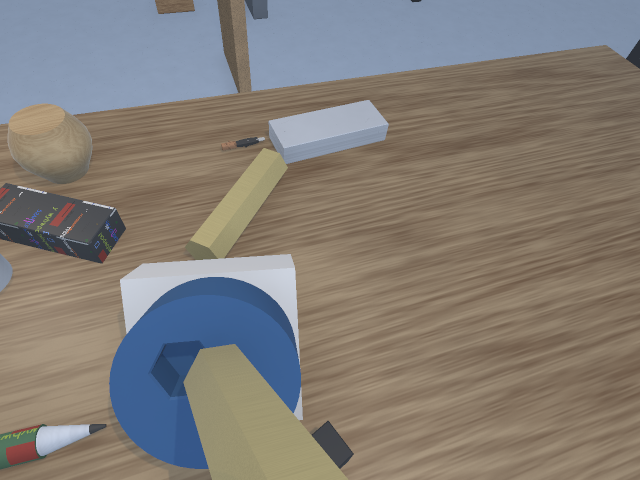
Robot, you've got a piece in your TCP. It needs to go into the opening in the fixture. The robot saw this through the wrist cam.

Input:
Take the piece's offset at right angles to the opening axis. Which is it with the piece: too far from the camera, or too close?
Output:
Too close to the camera, 8.3 mm.

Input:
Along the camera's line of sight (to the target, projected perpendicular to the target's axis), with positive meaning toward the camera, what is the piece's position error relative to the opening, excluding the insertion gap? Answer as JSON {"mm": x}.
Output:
{"mm": 8.3}

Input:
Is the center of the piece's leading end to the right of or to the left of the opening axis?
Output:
Right

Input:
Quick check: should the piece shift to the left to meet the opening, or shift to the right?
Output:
It should shift to the left.

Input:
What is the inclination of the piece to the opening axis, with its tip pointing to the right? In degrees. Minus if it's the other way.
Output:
-14

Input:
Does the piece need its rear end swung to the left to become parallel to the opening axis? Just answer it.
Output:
Yes

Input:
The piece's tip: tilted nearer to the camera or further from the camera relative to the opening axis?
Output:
Further

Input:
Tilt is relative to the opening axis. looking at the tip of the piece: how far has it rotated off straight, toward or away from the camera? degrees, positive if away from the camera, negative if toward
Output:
+12°

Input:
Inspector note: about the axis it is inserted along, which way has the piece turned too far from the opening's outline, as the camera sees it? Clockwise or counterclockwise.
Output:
clockwise

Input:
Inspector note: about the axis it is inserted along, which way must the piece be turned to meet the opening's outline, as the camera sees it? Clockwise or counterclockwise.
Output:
counterclockwise

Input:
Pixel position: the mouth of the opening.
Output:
(184, 370)

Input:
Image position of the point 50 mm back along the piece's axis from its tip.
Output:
(247, 427)

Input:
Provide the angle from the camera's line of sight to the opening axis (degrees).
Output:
28°

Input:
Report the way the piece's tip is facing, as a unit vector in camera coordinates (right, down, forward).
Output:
[-0.41, -0.03, 0.91]

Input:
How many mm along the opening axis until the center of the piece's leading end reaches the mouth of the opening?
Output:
12.4 mm

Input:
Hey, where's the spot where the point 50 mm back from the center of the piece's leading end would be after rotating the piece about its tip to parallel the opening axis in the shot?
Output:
(201, 452)

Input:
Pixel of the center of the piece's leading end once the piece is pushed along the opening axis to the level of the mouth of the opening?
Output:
(222, 362)

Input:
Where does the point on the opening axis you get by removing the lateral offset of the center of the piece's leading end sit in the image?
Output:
(178, 384)

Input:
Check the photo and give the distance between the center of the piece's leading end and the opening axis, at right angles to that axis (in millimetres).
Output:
17.6 mm
